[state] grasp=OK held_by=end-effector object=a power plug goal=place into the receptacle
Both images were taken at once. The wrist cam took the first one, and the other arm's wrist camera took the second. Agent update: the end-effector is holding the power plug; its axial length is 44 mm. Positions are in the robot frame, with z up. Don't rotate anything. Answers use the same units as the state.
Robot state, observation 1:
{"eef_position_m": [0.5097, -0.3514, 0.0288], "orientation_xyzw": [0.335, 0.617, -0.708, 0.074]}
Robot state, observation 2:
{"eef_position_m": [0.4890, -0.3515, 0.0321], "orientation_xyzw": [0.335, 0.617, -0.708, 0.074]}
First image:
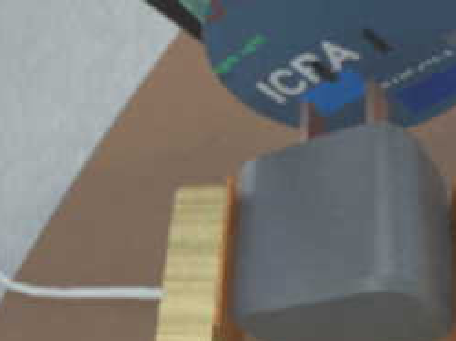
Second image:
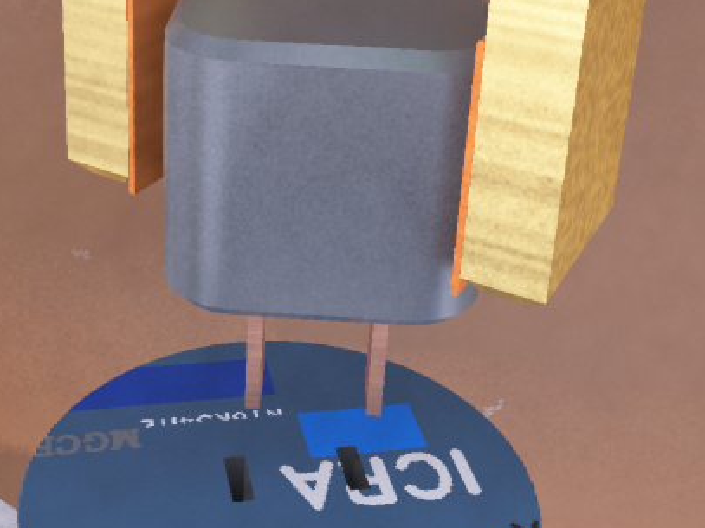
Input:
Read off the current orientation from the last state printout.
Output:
[0.335, 0.617, -0.708, 0.074]
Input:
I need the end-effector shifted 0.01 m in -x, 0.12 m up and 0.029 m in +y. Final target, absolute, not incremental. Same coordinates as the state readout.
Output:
[0.4790, -0.3225, 0.1521]
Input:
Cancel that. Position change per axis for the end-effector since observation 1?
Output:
[-0.0207, -0.0001, 0.0033]
